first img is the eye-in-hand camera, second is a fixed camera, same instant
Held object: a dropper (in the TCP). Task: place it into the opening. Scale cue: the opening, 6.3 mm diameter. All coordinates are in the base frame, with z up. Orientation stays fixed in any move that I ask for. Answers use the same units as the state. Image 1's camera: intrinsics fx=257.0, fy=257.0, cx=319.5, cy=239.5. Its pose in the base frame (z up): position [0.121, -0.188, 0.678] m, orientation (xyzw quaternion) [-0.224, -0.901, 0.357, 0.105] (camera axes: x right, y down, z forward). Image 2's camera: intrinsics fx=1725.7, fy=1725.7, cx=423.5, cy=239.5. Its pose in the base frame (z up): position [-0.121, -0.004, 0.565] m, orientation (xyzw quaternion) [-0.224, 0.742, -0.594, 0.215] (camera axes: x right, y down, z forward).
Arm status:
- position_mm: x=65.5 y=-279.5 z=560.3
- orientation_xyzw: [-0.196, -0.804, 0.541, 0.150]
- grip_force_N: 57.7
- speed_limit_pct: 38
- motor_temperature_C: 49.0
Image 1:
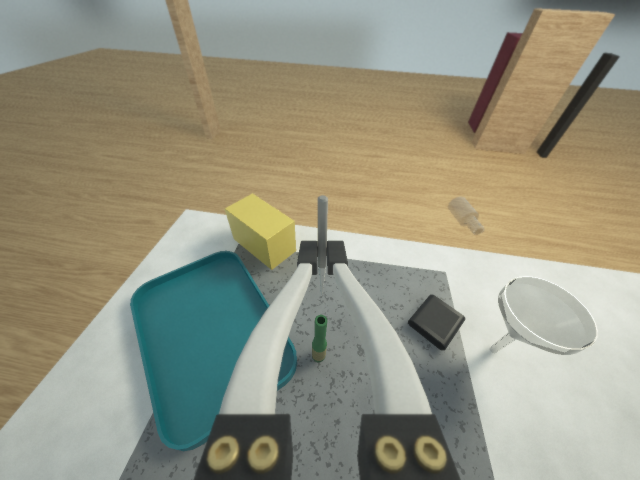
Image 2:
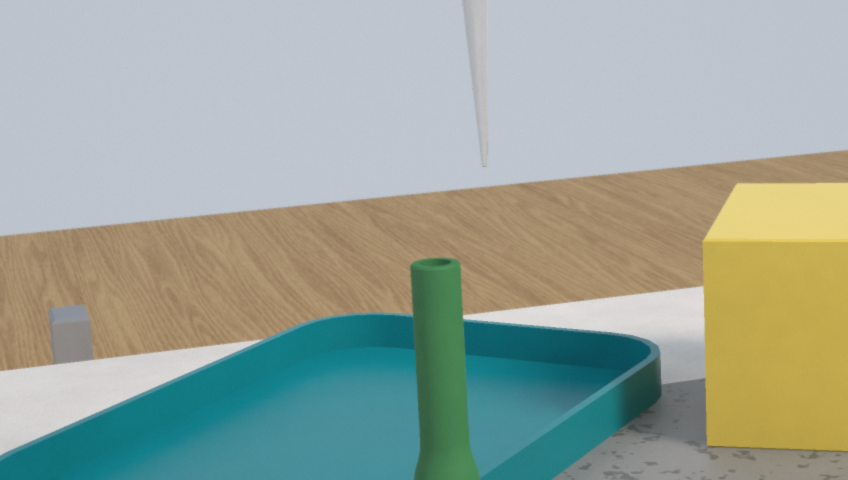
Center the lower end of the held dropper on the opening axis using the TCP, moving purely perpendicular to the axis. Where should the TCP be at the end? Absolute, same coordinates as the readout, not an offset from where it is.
x=71.0 y=-269.3 z=560.3
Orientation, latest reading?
[-0.196, -0.804, 0.541, 0.150]
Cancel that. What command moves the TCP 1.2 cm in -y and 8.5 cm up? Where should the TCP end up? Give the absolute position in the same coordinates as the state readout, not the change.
x=65.5 y=-291.5 z=645.3
